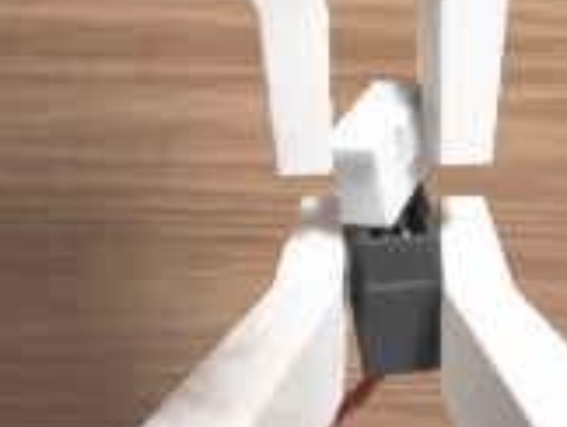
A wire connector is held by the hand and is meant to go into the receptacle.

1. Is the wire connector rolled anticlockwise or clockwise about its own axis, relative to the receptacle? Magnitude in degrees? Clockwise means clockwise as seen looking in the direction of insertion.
Clockwise, 29°

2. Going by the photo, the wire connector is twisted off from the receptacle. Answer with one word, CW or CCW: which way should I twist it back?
CCW

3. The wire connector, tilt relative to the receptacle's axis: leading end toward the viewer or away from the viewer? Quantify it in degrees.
Away, 5°

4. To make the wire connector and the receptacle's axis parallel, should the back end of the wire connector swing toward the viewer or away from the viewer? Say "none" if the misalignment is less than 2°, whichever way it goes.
Away

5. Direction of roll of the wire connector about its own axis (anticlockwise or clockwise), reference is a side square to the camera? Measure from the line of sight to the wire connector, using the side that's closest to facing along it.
Clockwise

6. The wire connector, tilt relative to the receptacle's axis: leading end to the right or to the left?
Right

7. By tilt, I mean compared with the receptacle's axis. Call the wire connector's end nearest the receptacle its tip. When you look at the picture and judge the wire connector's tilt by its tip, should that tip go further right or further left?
The tip should go further left.

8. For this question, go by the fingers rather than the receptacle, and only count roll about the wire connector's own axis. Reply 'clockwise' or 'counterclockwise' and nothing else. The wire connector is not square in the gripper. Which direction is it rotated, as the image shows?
clockwise

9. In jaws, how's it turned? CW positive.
+29°

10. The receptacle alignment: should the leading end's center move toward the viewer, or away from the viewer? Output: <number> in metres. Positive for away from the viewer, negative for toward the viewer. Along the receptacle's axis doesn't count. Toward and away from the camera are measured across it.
-0.0002

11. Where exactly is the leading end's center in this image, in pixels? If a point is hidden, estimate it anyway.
(390, 189)

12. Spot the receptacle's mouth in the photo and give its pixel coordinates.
(390, 204)

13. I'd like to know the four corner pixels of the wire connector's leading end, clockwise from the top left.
(389, 156), (434, 158), (391, 228), (341, 224)

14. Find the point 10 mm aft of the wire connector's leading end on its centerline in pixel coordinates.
(379, 136)

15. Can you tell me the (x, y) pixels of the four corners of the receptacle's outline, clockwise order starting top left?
(356, 179), (408, 175), (429, 234), (370, 238)

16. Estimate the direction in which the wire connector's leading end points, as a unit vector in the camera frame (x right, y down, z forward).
[0.17, 0.92, 0.35]

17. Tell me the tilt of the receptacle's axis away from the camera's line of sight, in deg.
64°

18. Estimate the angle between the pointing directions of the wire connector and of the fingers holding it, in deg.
11°

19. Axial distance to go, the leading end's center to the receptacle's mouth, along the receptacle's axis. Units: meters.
0.0026 m

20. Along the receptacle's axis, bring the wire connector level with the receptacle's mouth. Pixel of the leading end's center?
(390, 204)

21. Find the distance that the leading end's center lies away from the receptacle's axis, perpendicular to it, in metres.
0.0002 m
